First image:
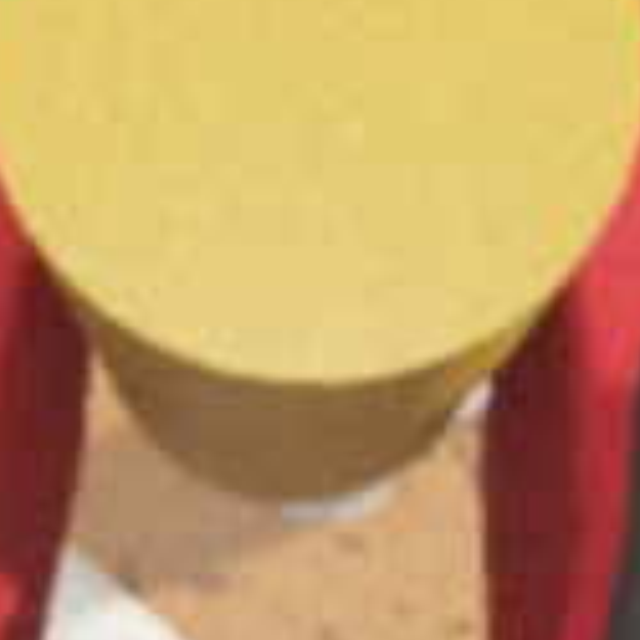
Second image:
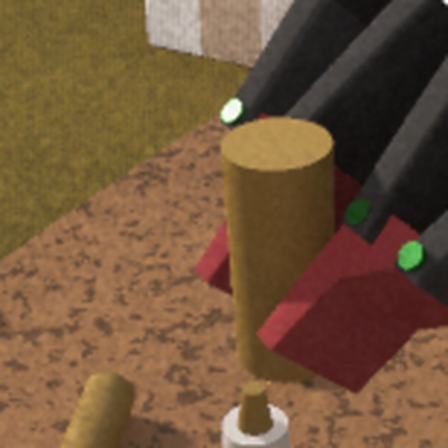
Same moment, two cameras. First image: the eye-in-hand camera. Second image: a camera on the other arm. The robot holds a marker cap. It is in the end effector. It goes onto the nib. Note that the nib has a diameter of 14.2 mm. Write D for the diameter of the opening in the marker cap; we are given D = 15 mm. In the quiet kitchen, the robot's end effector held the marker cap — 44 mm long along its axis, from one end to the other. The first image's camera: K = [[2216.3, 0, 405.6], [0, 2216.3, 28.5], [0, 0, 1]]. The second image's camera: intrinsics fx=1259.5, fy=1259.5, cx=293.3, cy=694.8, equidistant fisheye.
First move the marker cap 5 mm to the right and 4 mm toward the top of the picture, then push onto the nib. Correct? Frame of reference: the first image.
Yes. It's already straight, so go ahead.
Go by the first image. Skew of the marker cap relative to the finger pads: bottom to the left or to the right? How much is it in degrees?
0 degrees
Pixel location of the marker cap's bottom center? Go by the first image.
[295, 305]
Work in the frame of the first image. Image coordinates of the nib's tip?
[393, 243]
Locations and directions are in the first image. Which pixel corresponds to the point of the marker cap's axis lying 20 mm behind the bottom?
[302, 220]
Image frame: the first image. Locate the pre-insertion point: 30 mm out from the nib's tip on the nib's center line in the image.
[440, 116]
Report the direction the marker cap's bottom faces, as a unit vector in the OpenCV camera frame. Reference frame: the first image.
[-0.06, 0.28, 0.96]
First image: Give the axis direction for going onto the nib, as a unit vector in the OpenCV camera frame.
[-0.06, 0.25, 0.97]
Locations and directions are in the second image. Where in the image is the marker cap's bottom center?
[286, 353]
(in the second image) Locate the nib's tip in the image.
[253, 387]
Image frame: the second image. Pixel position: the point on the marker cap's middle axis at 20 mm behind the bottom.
[282, 263]
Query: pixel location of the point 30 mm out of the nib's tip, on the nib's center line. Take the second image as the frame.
[247, 255]
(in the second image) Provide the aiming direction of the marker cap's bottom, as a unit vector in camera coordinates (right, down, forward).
[0.03, 0.59, 0.81]
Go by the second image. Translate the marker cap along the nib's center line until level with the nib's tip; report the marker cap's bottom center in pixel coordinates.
[287, 393]
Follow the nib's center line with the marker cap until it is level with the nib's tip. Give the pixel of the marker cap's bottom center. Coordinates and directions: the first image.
[292, 330]
